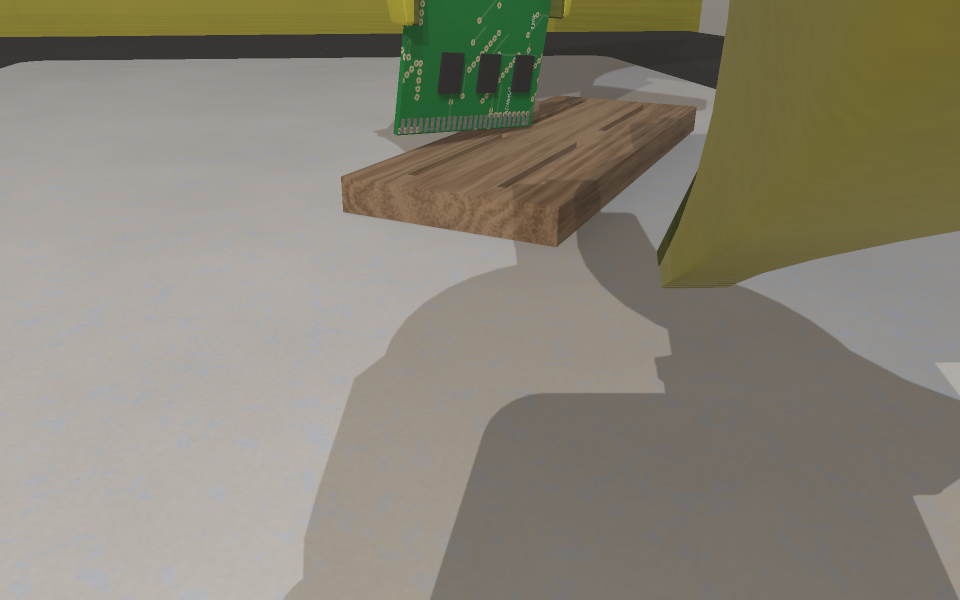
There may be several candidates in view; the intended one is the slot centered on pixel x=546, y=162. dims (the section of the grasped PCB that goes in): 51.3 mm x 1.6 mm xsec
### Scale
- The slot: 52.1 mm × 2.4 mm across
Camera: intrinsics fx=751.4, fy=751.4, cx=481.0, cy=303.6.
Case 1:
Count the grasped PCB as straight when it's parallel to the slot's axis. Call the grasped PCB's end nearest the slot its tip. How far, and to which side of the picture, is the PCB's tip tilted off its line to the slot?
8° to the left
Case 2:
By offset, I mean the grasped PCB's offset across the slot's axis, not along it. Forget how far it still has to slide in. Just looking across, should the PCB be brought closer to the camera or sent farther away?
closer
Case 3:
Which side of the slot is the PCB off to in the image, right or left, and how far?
Left, 20.0 mm
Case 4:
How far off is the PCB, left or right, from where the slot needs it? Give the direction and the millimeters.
20.0 mm left
